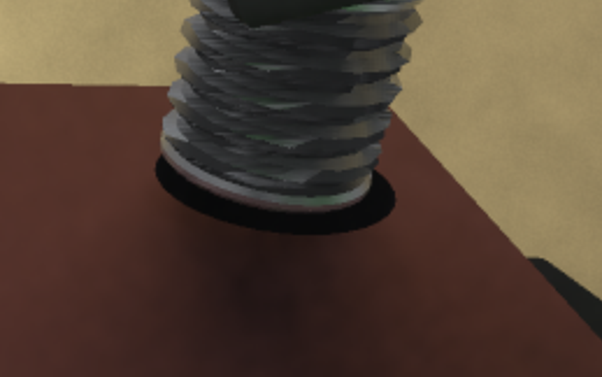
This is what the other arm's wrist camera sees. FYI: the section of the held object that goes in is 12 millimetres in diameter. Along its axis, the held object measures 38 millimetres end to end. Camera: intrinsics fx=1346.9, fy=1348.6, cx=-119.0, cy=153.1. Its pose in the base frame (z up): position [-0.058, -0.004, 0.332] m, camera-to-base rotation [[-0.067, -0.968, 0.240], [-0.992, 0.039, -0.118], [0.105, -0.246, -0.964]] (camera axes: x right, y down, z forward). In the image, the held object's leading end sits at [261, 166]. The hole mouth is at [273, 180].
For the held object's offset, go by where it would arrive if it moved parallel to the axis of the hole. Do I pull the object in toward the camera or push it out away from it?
Push it out away from the camera, 1.6 mm.
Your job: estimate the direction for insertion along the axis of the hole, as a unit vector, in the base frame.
[-0.78, 0.01, -0.63]
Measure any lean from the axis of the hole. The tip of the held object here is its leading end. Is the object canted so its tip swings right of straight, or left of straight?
Left
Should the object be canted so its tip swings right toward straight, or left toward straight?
Right
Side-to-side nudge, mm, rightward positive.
0.7 mm
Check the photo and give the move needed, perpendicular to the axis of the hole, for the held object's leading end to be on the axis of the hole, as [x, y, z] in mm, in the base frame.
[0.7, -1.3, -0.9]
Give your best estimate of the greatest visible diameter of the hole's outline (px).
242
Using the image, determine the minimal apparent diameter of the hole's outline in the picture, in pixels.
96
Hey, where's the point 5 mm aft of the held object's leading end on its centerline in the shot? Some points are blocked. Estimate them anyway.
[282, 83]
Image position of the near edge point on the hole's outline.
[265, 231]
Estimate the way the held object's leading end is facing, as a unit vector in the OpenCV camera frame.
[-0.10, 0.89, 0.44]
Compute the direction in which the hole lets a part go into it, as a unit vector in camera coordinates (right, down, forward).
[-0.02, 0.91, 0.41]
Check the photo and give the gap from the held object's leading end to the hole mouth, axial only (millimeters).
1.5
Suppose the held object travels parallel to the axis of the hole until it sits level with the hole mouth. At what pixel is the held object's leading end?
[258, 189]
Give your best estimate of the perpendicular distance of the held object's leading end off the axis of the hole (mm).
1.7
